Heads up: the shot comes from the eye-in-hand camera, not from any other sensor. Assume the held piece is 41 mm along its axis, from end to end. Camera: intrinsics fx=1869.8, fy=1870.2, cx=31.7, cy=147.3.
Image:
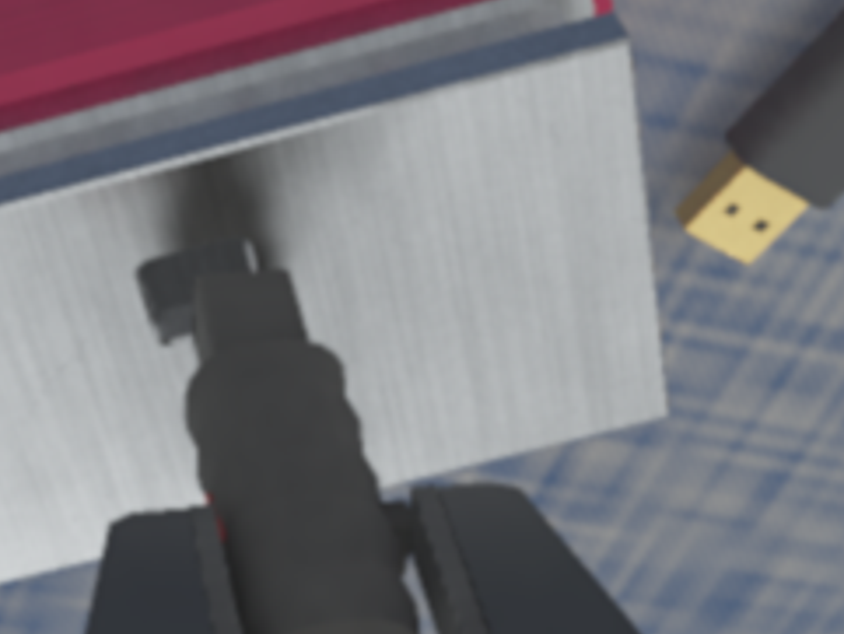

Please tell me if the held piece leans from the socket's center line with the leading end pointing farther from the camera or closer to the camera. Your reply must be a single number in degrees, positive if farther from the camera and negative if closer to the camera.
-6
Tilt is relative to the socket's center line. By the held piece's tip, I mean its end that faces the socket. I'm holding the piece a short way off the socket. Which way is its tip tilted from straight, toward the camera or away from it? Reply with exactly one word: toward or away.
toward
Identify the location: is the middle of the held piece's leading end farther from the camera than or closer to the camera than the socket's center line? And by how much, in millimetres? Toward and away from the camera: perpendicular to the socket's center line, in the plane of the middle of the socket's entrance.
Farther, 1.6 mm
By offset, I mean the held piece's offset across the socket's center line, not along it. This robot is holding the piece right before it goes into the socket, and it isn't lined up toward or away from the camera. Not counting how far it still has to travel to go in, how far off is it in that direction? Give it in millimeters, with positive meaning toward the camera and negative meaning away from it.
-1.6 mm
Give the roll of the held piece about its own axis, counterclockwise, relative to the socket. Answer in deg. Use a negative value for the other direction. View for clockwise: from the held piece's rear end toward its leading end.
-13
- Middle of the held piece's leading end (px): [240, 304]
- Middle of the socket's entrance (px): [201, 292]
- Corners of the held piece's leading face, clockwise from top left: [196, 276], [287, 267], [282, 331], [194, 340]
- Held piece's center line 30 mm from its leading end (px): [307, 562]
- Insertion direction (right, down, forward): [-0.08, -0.56, 0.82]
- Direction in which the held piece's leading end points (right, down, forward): [-0.10, -0.65, 0.76]
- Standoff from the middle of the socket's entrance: 1.1 mm
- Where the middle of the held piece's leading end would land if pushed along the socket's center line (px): [238, 297]
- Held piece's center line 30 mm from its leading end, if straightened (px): [302, 537]
